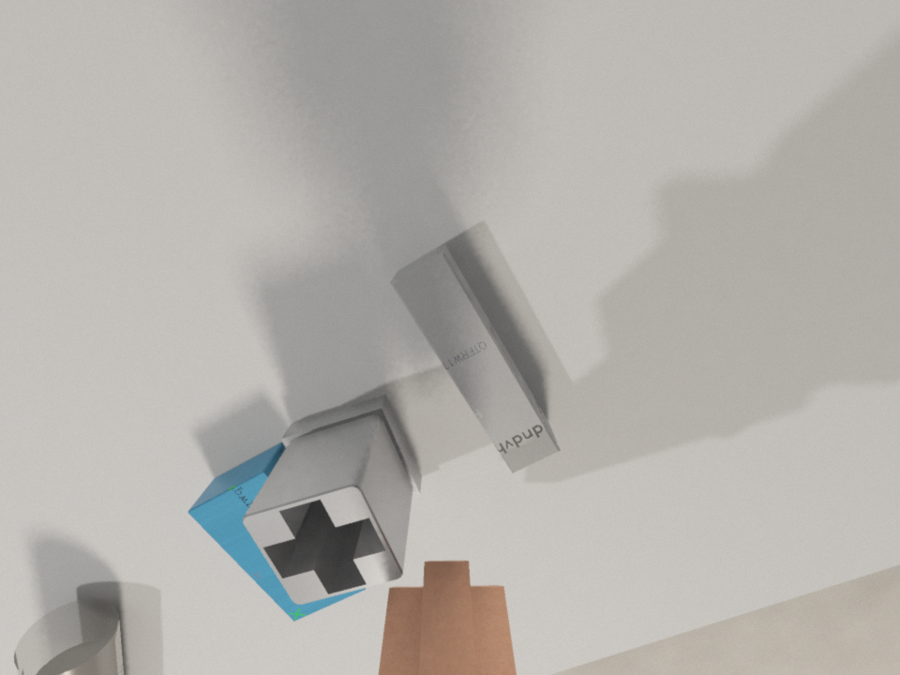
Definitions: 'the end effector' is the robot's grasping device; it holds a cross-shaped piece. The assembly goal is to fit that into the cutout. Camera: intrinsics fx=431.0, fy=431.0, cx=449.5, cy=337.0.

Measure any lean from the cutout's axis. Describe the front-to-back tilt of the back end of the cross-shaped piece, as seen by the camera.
Leaning away from the camera

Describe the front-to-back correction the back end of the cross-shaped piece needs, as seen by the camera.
Leaning toward the camera

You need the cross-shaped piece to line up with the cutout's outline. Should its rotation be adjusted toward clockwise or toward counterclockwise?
It should be adjusted toward counterclockwise.

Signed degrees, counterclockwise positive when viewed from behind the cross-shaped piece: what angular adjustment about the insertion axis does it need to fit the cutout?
+19

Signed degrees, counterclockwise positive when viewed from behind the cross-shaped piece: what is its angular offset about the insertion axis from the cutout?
-19

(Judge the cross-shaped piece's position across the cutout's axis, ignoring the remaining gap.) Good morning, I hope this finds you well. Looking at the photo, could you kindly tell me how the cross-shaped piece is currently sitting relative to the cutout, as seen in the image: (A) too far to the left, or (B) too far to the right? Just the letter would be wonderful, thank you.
B

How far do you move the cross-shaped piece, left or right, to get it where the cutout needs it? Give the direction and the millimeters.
30.8 mm left

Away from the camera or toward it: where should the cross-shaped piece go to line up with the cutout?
Toward it

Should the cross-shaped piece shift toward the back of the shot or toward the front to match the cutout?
Toward the front
